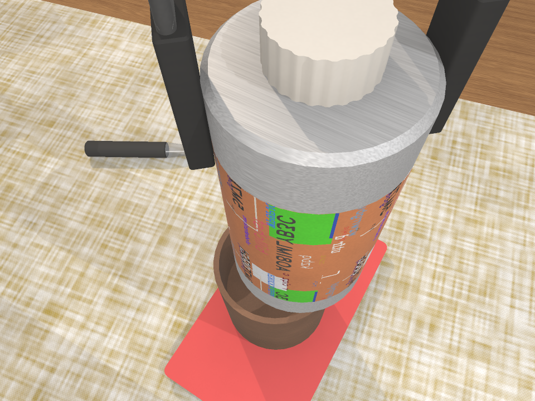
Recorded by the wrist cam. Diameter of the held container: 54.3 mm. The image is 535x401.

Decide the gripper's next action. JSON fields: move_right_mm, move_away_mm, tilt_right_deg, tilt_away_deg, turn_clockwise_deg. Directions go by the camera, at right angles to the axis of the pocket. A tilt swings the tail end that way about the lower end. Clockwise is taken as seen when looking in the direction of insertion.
{"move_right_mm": -10.3, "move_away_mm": 6.4, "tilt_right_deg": -1, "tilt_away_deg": -2, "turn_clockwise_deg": 0}
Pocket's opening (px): (275, 261)
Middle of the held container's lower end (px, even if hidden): (298, 250)
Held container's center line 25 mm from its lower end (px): (301, 224)
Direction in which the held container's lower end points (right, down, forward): [0.01, 0.50, 0.87]
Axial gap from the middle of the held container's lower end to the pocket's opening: 32 mm
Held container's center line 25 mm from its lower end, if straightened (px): (301, 226)
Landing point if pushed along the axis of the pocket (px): (295, 274)
